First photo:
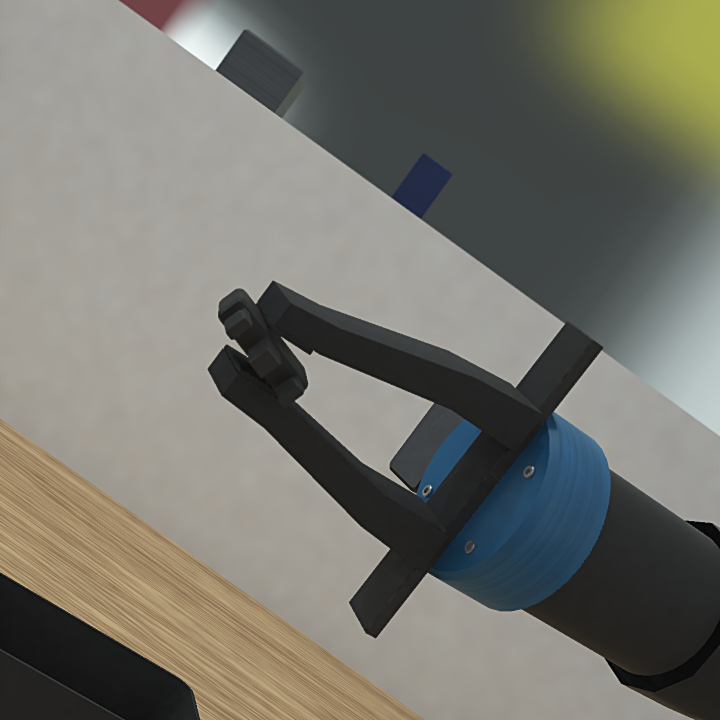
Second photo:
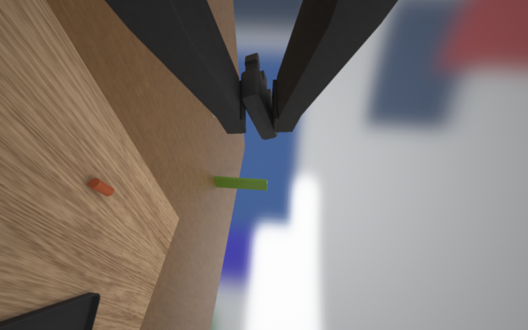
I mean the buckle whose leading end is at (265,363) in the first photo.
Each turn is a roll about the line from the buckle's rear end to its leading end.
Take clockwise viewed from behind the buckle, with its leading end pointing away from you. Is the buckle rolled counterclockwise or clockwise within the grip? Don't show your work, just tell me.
Counterclockwise
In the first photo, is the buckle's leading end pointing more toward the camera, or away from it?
Toward
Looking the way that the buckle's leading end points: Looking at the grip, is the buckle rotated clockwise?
No
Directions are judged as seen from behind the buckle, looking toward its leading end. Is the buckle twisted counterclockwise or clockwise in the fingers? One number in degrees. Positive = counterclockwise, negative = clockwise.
17
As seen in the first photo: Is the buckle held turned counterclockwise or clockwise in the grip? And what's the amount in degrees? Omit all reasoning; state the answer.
Clockwise, 17 deg
